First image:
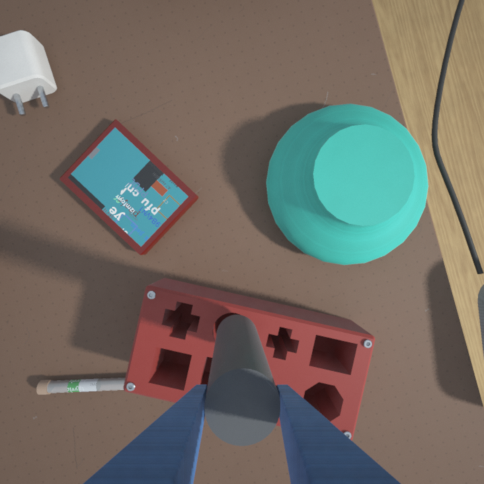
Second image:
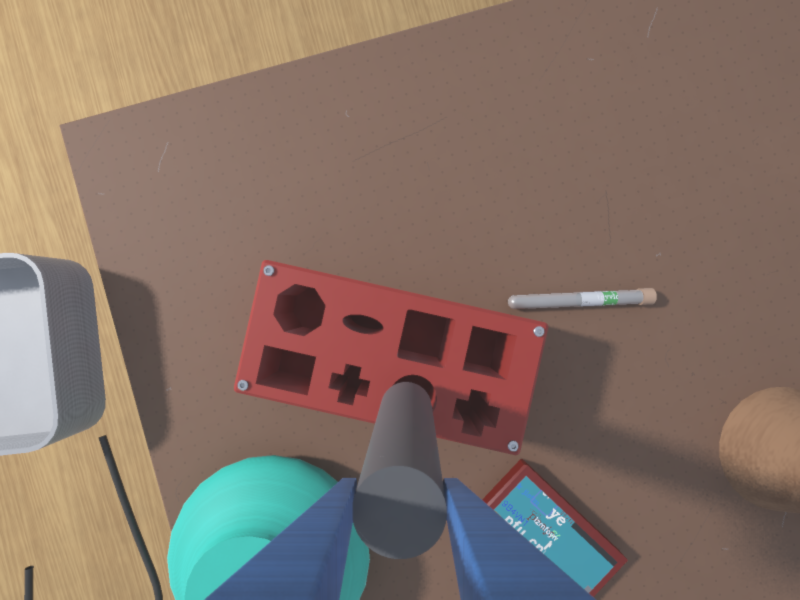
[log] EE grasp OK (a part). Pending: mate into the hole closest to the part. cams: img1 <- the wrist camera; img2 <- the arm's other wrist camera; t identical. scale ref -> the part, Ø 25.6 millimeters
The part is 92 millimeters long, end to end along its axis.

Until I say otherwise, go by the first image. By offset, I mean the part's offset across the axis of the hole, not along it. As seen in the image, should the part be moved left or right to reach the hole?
Left

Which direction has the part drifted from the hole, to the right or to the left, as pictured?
It has drifted to the right.

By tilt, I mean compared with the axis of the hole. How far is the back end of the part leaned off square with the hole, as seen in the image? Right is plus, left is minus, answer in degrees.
2°

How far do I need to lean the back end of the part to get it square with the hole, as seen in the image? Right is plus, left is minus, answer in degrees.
-2°

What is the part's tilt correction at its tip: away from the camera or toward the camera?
The tip needs 2° toward the camera.

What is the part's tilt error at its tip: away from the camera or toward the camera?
The tip is off by 2° away from the camera.

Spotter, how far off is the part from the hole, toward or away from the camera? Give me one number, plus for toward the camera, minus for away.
+1.6 mm

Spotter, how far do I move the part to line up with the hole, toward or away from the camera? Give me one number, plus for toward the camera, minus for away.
-1.6 mm
